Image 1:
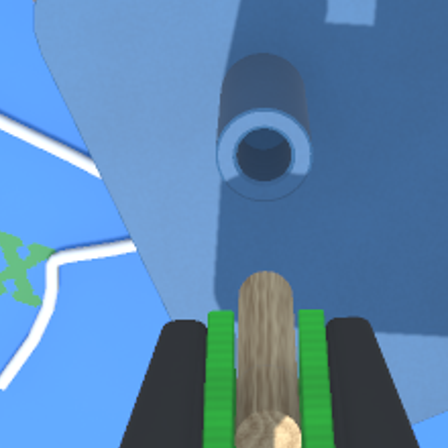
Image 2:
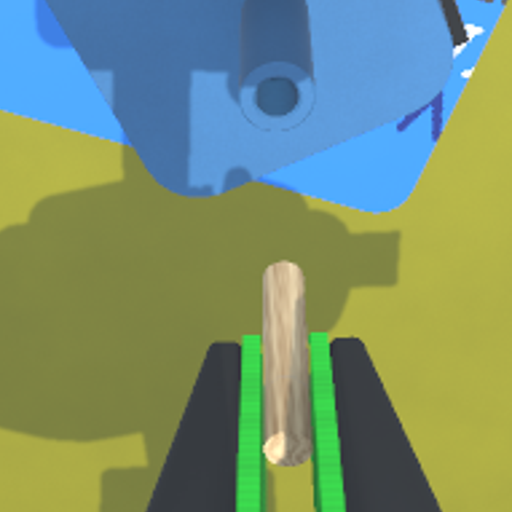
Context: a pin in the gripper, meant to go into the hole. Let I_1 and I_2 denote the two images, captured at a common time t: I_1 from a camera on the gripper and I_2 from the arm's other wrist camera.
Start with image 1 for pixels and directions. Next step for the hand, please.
It's lined up and straight, so guide it straight in.
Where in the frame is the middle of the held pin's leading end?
x=265, y=296
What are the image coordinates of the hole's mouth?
x=264, y=156
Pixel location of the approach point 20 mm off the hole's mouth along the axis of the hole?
x=265, y=200
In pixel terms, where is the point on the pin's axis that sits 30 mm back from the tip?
x=267, y=420
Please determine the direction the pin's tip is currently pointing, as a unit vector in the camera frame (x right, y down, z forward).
[-0.01, -0.32, 0.95]
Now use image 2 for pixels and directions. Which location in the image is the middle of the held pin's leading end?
x=283, y=278
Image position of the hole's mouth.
x=277, y=98
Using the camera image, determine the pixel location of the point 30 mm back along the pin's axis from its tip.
x=287, y=425
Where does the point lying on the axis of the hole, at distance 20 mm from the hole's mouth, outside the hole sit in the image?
x=278, y=156
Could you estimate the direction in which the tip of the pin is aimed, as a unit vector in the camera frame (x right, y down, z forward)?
[0.08, -0.65, 0.76]
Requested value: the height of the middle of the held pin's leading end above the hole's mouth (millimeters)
53.6 mm
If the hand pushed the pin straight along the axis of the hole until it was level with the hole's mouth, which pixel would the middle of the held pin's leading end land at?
x=277, y=98
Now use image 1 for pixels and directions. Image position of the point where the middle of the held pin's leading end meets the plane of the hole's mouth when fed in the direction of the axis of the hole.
x=263, y=156
